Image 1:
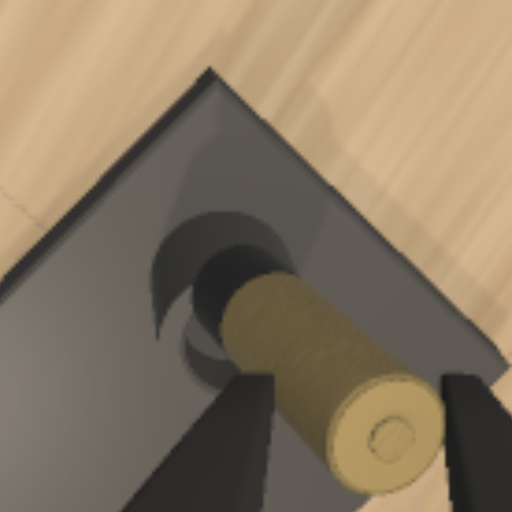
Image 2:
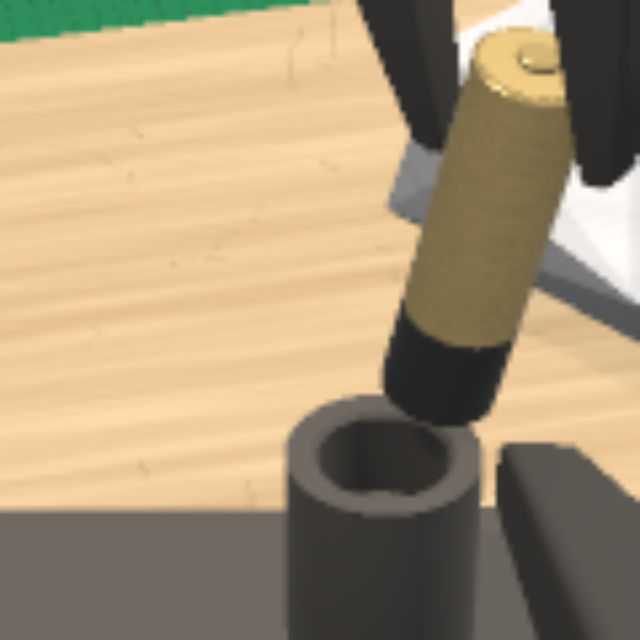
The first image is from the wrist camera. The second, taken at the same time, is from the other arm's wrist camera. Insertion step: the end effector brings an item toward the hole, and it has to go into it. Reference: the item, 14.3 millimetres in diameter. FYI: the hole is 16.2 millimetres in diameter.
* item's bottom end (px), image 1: (239, 292)
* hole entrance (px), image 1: (240, 345)
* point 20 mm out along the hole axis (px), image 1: (256, 405)
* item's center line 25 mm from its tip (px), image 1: (303, 354)
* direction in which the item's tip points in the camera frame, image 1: [-0.39, -0.32, 0.86]
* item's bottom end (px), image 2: (436, 388)
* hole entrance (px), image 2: (383, 452)
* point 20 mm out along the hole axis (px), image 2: (386, 318)
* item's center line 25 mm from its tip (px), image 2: (484, 235)
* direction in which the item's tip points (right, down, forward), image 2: [-0.10, 0.73, 0.67]
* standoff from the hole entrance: 4 mm
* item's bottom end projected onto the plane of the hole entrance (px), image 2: (435, 415)
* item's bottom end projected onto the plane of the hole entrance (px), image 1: (236, 281)
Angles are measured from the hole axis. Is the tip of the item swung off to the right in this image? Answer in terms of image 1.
No.
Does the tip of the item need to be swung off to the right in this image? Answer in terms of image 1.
Yes.
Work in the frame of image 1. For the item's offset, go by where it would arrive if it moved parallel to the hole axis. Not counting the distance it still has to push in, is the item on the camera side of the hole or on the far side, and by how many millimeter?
On the camera side, 10 mm.
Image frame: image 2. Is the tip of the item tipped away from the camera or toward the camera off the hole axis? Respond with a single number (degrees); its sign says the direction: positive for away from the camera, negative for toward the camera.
7
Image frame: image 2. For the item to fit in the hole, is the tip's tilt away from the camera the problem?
Yes
